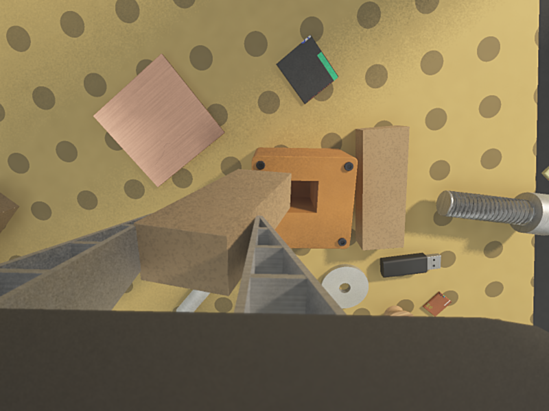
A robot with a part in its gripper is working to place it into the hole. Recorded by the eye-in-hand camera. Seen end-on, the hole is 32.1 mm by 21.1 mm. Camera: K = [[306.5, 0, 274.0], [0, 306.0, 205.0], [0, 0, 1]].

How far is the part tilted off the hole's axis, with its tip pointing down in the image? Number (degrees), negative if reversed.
-1.0

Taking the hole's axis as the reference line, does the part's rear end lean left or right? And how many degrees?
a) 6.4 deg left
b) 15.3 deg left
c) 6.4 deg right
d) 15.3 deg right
b

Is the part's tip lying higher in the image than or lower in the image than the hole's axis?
higher

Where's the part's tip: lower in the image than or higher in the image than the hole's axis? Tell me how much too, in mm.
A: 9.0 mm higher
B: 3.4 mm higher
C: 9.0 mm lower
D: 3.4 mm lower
A
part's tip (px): (264,188)
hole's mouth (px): (292,196)
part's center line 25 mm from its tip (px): (249,200)
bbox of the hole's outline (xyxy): [266, 180, 318, 212]
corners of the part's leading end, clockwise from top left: (238,168), (291,173), (289,207), (238,202)
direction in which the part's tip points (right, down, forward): [0.26, -0.30, 0.92]
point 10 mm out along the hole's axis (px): (293,201)
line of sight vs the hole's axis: 15.8 deg
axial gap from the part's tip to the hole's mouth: 13.8 mm
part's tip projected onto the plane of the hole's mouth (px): (264,183)
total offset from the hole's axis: 19.6 mm
